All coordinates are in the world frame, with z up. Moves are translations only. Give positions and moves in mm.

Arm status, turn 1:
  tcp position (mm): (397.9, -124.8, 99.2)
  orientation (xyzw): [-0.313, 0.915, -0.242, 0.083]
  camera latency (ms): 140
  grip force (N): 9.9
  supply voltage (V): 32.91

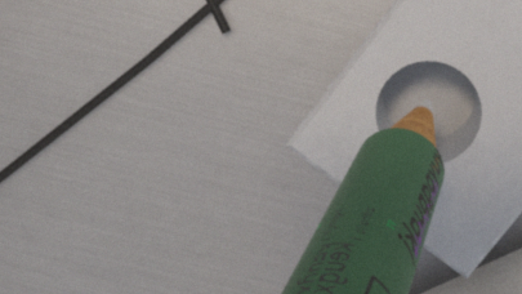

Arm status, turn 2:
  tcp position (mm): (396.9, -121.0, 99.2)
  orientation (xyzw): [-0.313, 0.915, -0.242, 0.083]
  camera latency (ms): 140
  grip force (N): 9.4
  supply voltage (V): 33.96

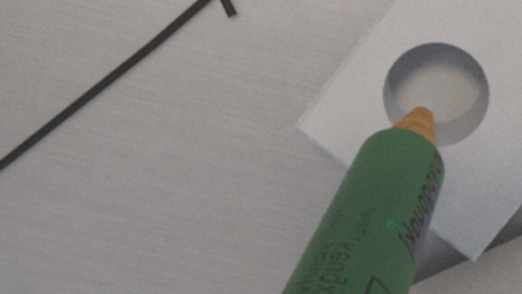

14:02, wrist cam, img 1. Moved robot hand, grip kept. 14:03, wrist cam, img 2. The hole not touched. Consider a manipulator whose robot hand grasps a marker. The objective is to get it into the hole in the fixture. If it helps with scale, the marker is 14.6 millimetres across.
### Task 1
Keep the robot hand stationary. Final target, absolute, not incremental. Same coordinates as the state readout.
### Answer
(396.9, -121.0, 99.2)
